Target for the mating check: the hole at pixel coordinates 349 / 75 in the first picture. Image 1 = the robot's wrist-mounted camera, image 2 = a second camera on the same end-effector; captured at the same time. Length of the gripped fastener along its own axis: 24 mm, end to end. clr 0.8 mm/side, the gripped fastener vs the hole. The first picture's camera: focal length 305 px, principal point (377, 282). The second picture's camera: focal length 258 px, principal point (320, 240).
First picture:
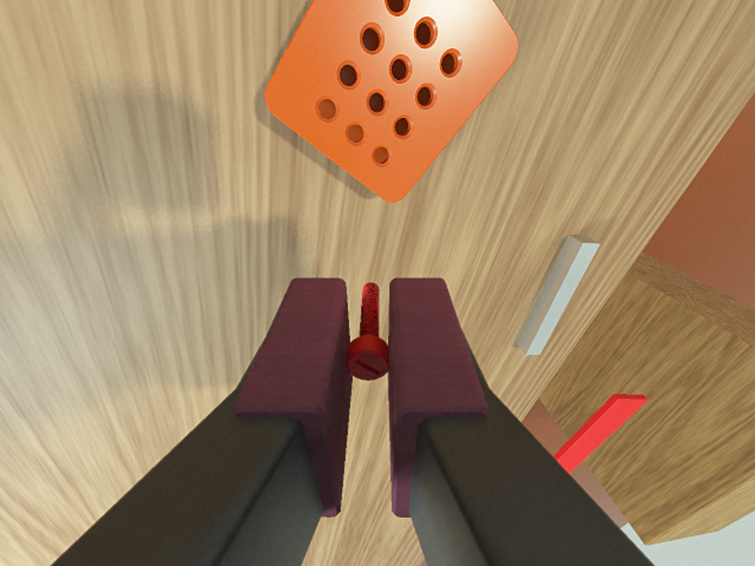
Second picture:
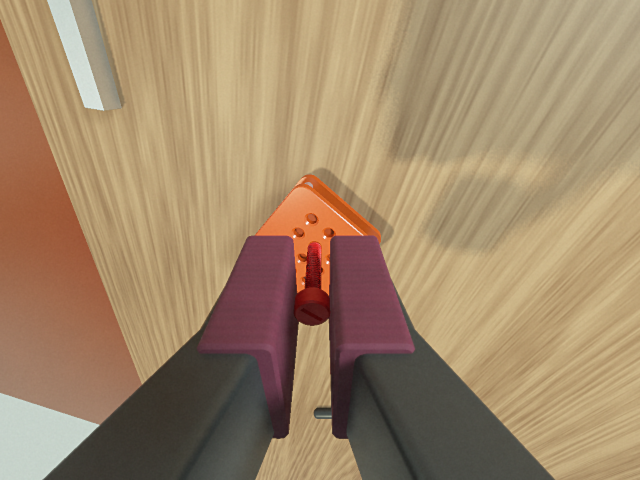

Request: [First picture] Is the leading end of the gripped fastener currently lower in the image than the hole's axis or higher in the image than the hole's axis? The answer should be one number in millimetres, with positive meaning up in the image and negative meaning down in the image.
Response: -42.9
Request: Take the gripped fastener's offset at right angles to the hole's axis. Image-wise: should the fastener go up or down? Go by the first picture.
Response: Up
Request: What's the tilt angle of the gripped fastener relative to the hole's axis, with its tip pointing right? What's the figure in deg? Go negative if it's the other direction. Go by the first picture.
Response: 10
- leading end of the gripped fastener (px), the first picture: (370, 288)
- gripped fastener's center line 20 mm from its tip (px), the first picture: (368, 349)
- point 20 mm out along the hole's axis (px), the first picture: (357, 73)
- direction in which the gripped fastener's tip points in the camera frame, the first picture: [0.00, -0.54, 0.84]
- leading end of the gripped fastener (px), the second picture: (314, 247)
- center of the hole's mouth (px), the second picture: (331, 259)
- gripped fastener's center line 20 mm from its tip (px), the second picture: (312, 299)
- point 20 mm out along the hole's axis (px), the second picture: (324, 284)
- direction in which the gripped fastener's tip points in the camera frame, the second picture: [0.00, -0.54, 0.84]
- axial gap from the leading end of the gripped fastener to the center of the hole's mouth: 52.4 mm
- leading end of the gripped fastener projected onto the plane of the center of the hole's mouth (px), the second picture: (338, 183)
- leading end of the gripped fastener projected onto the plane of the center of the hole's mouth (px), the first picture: (349, 212)
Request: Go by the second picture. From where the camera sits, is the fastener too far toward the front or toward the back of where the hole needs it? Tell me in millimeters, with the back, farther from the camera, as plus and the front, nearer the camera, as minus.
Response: -42.4 mm
